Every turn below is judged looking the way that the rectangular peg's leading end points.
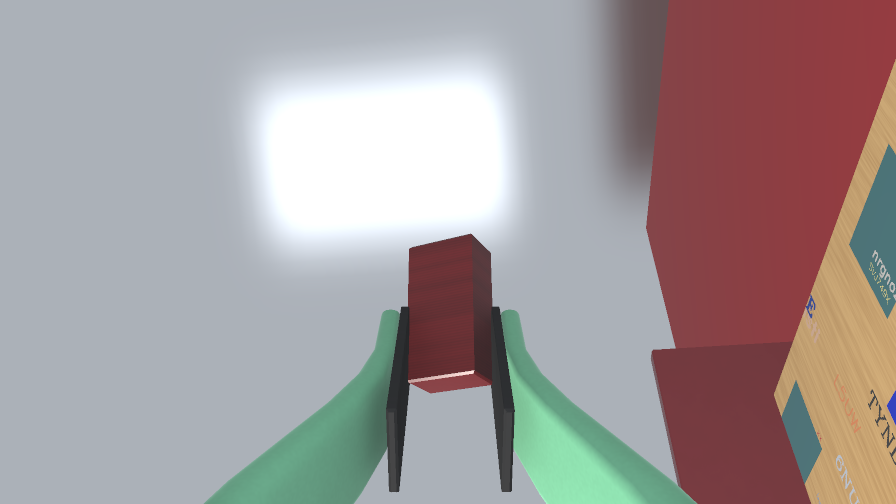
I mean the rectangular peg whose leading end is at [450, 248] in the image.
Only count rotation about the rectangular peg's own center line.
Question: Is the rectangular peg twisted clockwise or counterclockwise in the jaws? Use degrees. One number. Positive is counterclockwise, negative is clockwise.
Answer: 26.4
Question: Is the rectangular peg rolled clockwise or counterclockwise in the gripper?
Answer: counterclockwise
